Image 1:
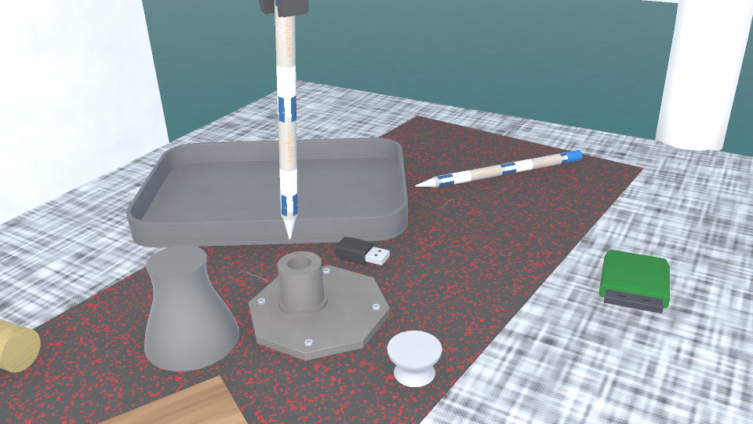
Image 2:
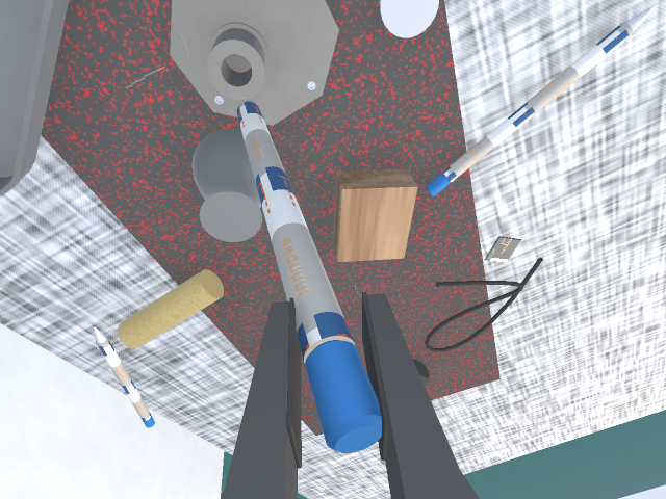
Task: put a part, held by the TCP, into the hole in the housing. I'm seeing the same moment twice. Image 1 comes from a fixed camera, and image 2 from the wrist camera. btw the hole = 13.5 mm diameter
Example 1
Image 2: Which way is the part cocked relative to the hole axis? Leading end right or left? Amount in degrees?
7.8° left

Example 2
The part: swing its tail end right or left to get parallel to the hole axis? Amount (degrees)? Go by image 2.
7.8° left

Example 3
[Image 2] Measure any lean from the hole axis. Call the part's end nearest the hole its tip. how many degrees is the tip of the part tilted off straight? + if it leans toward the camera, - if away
-2.9°

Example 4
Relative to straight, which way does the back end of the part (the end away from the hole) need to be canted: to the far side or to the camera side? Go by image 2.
Far side

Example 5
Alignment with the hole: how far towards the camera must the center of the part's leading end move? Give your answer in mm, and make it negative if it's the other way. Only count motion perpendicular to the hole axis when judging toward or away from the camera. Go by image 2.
4.4
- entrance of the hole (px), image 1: (299, 263)
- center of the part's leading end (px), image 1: (289, 238)
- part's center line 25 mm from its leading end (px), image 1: (289, 200)
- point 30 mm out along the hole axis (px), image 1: (294, 216)
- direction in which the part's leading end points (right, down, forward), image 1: [-0.06, 0.81, 0.59]
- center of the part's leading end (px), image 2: (243, 98)
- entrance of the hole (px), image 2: (236, 70)
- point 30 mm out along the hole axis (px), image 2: (232, 92)
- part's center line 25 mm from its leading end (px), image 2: (251, 119)
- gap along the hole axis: 19.7 mm
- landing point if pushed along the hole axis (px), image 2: (245, 83)
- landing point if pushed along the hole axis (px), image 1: (293, 268)

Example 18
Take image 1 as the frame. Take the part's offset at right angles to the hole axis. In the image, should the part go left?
No

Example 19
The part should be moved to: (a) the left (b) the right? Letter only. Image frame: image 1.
b
